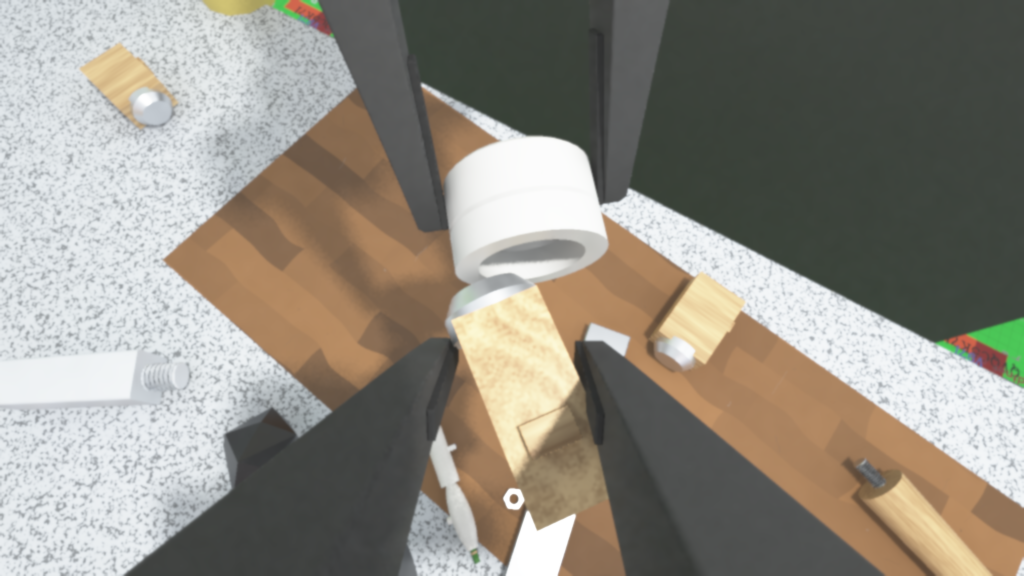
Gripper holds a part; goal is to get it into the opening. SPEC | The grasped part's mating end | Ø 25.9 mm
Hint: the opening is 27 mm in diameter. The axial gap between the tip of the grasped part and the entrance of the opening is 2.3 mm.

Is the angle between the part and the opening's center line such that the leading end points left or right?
Left
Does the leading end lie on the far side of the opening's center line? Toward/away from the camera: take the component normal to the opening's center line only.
Yes
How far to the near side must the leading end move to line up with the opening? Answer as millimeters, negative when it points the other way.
9
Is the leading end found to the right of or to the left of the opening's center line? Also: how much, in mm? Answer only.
13 mm left
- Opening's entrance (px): (532, 261)
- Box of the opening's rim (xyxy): [478, 239, 585, 279]
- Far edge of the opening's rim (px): (532, 277)
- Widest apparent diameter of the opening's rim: 108 px
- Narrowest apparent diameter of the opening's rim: 36 px
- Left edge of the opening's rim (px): (478, 270)
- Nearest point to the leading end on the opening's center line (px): (533, 270)
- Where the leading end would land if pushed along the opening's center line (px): (482, 281)
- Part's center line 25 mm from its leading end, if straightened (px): (499, 384)
